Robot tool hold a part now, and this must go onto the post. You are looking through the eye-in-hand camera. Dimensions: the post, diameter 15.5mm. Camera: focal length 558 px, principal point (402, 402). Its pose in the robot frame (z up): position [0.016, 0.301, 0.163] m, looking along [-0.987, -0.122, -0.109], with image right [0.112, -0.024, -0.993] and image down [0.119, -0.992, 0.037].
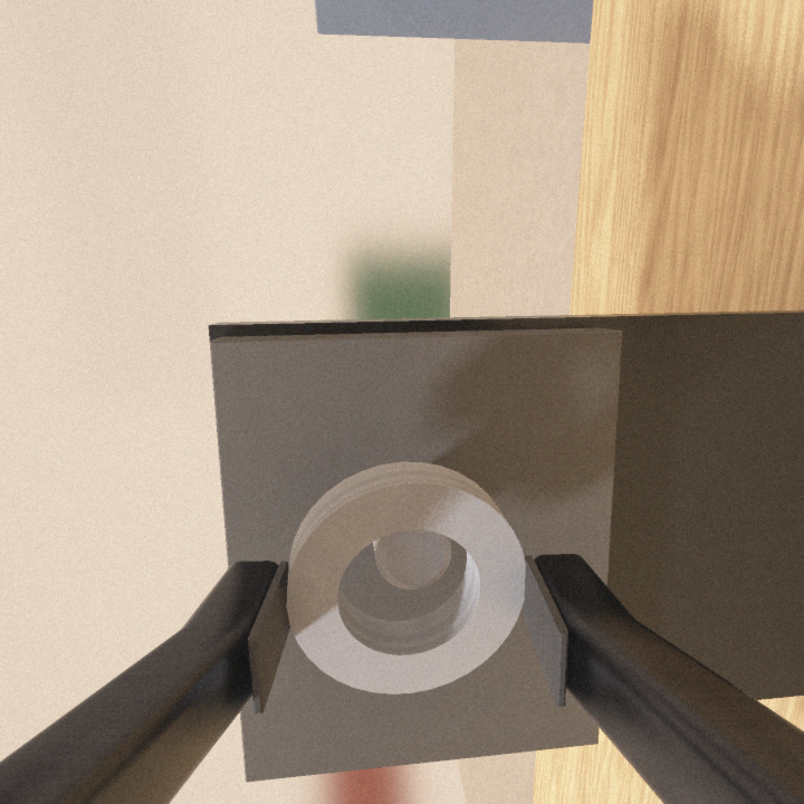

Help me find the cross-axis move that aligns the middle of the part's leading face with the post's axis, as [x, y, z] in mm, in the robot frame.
[0.0, -0.2, -2.8]
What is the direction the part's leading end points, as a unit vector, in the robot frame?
[-0.99, 0.17, 0.03]
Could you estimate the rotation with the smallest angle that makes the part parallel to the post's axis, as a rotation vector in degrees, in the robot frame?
[0, -2, 6]
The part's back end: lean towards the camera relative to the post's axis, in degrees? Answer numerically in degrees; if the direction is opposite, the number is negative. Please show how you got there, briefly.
If it were straight, the part would be seen about 28° from end-on
It's seen about 34° from end-on
Its back end leans 34 - 28 = 6° farther from the camera, so its leading end points closer to the camera
=> -6
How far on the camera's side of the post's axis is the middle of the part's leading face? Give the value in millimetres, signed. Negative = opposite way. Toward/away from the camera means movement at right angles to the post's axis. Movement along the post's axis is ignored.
0.8
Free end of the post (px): (415, 559)
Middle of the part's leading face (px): (402, 564)
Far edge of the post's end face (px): (421, 584)
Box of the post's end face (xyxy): [386, 531, 443, 585]
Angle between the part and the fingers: 9 degrees
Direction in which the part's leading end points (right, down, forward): [-0.14, -0.28, 0.95]
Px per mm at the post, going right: 5.0
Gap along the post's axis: 2.3 mm
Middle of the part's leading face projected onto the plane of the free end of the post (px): (401, 559)
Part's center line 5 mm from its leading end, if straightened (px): (405, 577)
